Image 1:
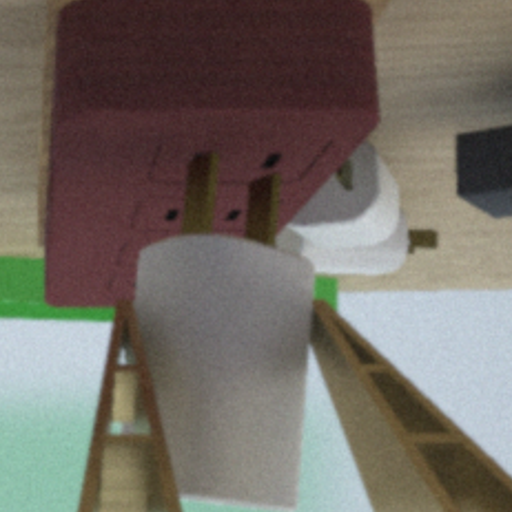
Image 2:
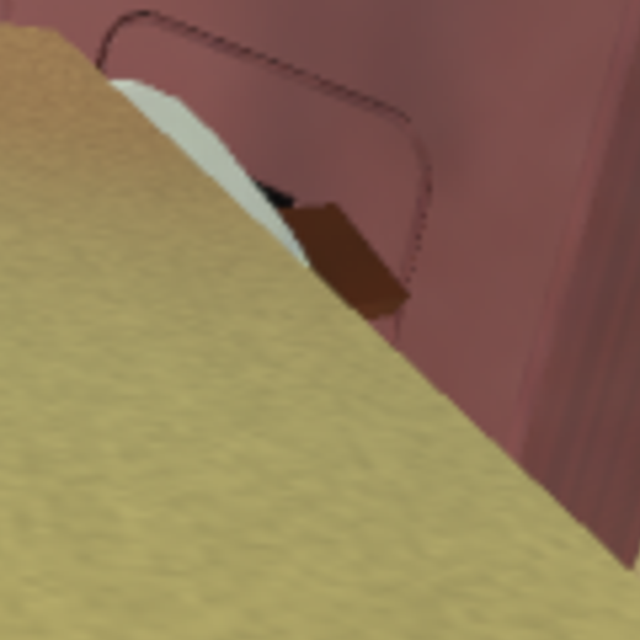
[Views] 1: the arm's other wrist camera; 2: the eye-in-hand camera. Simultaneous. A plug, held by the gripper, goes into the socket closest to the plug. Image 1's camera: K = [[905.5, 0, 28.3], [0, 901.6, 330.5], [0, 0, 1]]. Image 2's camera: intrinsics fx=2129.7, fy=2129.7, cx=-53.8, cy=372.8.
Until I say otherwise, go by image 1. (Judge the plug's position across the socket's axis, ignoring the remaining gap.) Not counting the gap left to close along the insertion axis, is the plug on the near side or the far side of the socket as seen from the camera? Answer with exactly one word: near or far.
near
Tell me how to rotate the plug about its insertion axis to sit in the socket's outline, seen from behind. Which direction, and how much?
Counterclockwise, 26 degrees
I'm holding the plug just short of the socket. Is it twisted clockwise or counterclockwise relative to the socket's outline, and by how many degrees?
Clockwise, 26 degrees.
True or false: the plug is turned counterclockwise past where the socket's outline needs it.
False
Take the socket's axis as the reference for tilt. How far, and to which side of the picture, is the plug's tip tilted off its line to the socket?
7° to the right
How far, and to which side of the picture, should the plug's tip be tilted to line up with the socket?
7° to the left
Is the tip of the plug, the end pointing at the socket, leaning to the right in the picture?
Yes
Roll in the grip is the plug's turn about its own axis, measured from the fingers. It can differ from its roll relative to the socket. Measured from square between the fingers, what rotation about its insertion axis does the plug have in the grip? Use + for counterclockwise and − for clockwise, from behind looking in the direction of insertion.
-26°
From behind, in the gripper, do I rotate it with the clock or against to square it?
against
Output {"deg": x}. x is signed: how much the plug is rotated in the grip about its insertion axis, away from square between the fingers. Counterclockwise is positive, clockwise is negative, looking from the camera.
{"deg": -26}
